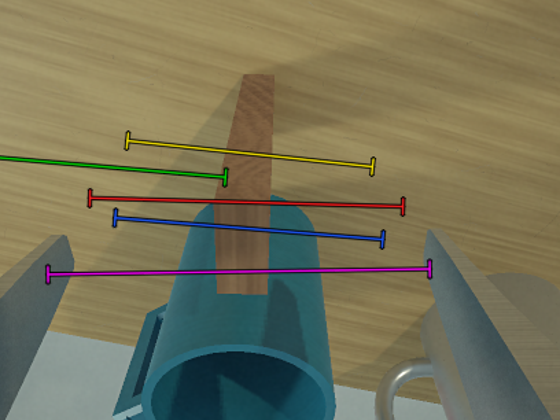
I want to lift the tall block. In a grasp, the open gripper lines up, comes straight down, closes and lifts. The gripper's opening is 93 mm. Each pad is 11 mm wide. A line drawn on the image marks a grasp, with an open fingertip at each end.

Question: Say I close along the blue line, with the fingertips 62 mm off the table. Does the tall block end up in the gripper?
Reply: Yes.
